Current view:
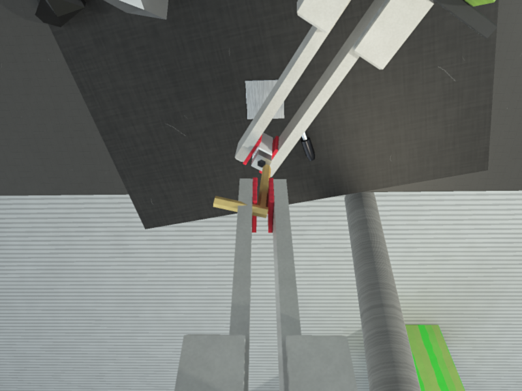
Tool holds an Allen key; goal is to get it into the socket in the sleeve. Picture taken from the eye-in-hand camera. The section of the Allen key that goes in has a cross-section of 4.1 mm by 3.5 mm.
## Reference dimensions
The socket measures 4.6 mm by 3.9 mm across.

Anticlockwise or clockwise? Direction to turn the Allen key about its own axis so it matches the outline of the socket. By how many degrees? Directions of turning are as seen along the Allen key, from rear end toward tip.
Unclear from this view: probably between 41.0° clockwise and 10.0° clockwise. I'd look again from closer, or from another side.

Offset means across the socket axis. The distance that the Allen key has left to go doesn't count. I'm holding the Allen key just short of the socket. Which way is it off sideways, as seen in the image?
Right.

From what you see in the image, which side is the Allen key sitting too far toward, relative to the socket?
The right

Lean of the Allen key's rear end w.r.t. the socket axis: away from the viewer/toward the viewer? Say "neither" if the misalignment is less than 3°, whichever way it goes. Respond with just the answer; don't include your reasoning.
toward

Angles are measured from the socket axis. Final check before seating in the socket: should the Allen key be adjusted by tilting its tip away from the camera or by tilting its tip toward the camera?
It should be adjusted by tilting its tip 9.8° toward the camera.

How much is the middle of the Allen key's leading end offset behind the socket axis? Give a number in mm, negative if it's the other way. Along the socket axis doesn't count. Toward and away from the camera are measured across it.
1
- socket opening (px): (261, 163)
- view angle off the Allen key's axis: 18.5°
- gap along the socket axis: 2 mm
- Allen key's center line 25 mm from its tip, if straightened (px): (265, 195)
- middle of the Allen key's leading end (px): (266, 167)

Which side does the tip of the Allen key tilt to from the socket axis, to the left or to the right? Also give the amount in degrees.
1.1° right

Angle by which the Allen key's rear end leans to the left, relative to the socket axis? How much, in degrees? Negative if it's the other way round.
1.1
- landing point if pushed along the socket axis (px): (266, 166)
